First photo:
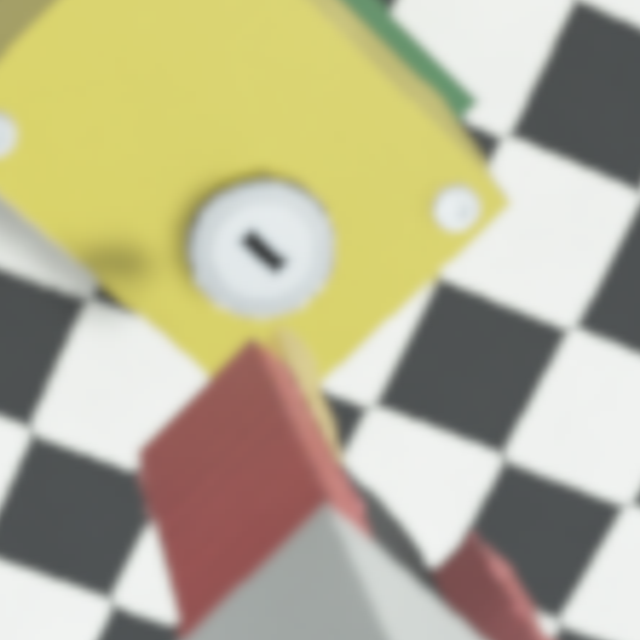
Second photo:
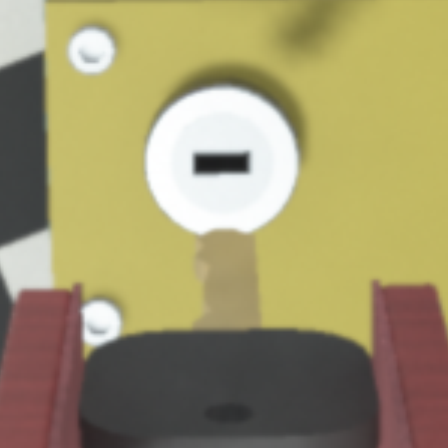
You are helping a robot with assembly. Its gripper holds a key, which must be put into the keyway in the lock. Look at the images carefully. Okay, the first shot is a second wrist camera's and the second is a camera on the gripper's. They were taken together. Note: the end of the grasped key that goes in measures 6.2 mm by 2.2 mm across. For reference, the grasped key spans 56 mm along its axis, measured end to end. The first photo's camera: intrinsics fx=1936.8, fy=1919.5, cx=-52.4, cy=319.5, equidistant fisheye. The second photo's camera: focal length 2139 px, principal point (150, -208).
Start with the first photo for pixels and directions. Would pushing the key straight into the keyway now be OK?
Yes. It's lined up and straight, so slide it straight in.
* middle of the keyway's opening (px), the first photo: (263, 251)
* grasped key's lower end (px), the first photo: (287, 340)
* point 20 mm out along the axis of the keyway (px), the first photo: (280, 310)
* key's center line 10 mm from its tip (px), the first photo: (298, 376)
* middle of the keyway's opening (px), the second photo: (221, 163)
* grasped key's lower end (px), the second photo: (223, 237)
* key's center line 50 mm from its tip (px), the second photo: (229, 428)
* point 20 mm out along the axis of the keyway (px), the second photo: (222, 213)
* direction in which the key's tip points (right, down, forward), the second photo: [0.03, -0.10, 1.00]
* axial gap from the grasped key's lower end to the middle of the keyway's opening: 28.9 mm
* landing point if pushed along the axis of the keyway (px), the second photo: (222, 162)
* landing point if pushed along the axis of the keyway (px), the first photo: (262, 251)
